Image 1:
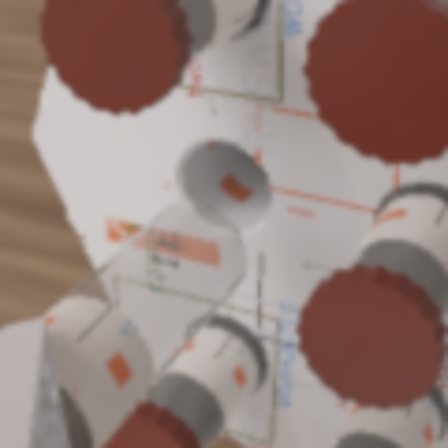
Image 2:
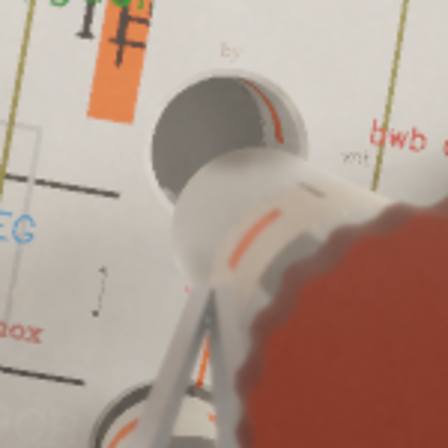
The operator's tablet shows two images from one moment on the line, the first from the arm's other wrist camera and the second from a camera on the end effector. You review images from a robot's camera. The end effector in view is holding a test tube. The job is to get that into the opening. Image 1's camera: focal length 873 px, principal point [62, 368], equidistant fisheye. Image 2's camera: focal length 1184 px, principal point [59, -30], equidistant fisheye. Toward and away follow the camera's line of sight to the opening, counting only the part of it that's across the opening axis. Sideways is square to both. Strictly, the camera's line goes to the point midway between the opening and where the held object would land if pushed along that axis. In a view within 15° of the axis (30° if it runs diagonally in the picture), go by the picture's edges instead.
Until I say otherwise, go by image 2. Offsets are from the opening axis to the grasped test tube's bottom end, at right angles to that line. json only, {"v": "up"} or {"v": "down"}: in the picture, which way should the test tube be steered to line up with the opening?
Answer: {"v": "up"}
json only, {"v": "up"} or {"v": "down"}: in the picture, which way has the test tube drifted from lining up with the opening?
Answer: {"v": "down"}
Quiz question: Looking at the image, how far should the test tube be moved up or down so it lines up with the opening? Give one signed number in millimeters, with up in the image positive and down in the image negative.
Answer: +7.8 mm
